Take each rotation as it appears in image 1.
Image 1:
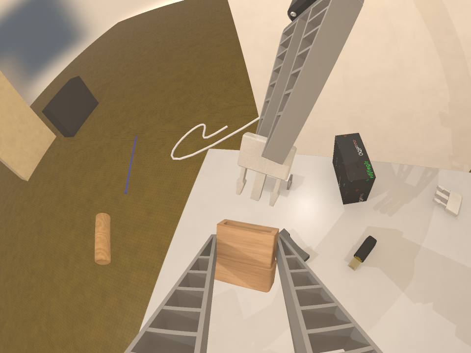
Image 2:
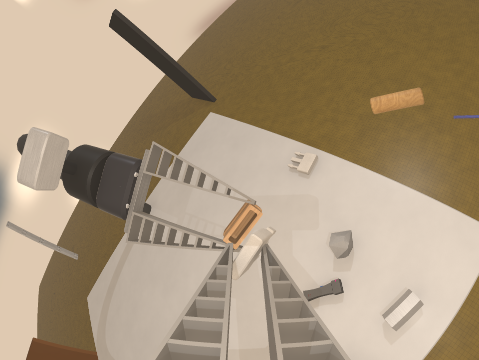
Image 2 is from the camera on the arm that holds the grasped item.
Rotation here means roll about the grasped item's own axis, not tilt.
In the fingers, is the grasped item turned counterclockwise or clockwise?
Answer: clockwise

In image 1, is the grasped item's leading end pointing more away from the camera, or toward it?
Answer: away
